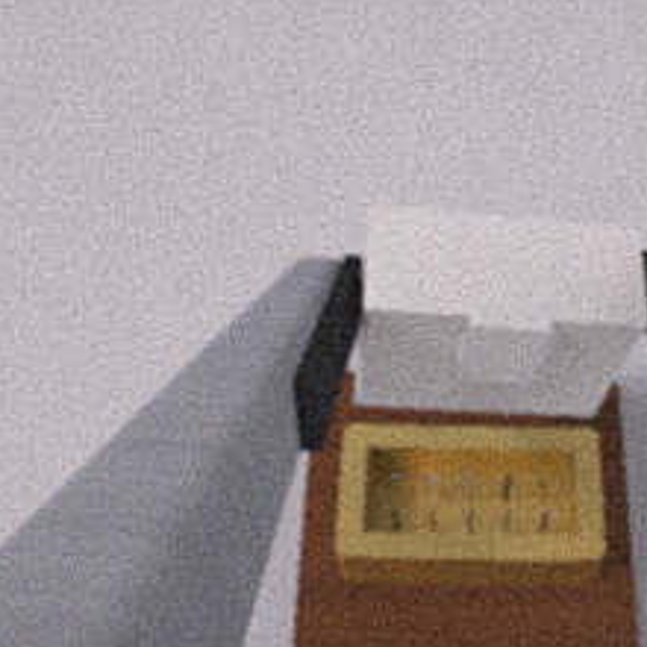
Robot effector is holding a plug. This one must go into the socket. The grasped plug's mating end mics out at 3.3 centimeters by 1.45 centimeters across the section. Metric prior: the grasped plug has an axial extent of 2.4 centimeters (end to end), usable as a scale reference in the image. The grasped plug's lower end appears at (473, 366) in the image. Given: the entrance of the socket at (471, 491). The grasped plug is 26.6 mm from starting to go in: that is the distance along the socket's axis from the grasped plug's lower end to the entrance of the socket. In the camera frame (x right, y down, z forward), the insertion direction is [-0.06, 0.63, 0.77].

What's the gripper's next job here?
Swing the plug's back end 9 deg left, pivoting on its leading end. Turn it 3 deg clockwise, as seen from its back end. Move the plug 1 mm right and 7 mm toward the camera. Then guide it straight in.

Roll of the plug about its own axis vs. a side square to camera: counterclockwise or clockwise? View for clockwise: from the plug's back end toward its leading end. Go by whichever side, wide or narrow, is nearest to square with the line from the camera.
counterclockwise

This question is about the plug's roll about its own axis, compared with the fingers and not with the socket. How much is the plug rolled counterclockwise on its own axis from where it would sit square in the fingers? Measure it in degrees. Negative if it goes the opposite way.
2
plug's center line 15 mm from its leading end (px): (494, 308)
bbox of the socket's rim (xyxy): [362, 446, 578, 535]
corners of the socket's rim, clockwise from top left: (367, 446), (574, 449), (578, 535), (362, 532)
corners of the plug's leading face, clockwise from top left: (357, 314), (582, 329), (592, 417), (354, 405)
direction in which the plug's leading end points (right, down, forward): [-0.20, 0.61, 0.77]
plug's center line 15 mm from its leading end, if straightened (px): (476, 305)
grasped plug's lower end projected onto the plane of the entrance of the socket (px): (469, 451)
